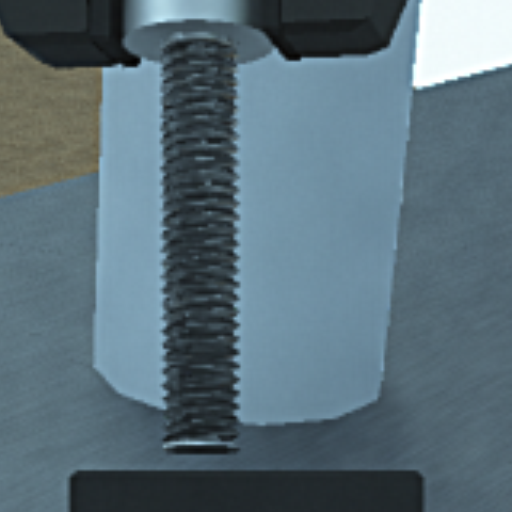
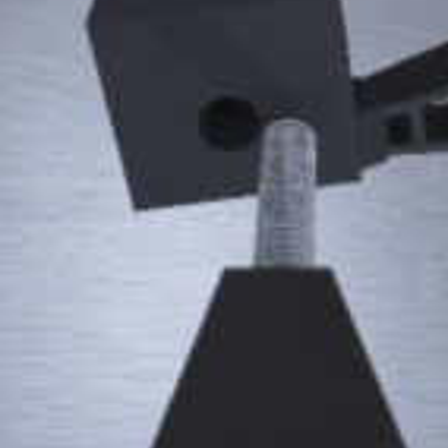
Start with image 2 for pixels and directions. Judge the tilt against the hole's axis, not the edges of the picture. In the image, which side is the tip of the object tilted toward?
Right

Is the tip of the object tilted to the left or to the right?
The tip is tilted to the right.

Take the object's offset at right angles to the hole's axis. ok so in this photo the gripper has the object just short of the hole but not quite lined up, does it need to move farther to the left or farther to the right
farther to the left
